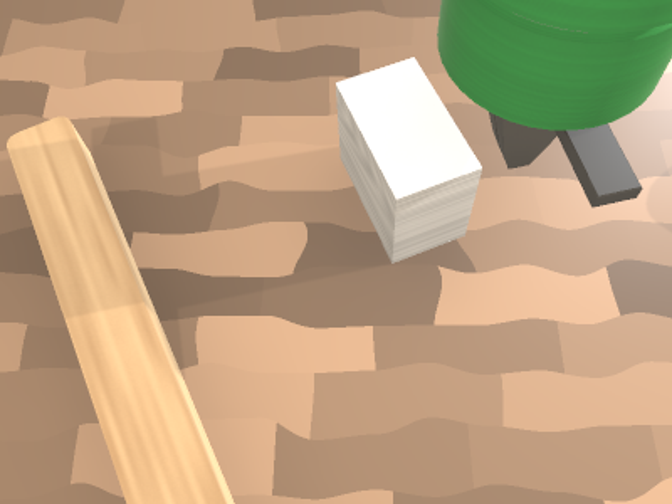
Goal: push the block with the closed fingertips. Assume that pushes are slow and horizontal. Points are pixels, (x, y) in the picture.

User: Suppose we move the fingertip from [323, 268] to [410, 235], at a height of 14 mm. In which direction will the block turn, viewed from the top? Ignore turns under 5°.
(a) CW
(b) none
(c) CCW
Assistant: c
